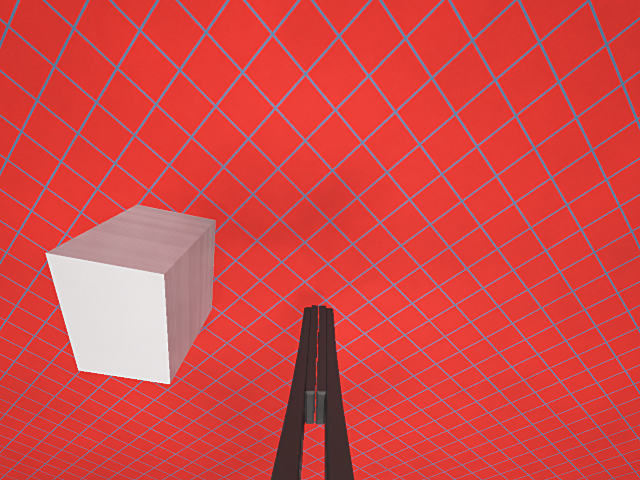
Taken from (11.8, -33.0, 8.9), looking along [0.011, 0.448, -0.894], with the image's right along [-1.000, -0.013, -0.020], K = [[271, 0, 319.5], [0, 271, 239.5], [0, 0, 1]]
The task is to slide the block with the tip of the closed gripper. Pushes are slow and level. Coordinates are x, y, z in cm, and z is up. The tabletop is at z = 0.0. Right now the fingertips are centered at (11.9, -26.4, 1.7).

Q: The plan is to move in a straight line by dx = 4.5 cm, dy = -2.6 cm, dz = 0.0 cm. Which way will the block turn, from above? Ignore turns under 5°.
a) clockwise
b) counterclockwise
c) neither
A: b

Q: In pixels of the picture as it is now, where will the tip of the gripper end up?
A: (171, 249)

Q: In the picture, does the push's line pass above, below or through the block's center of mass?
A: Above it
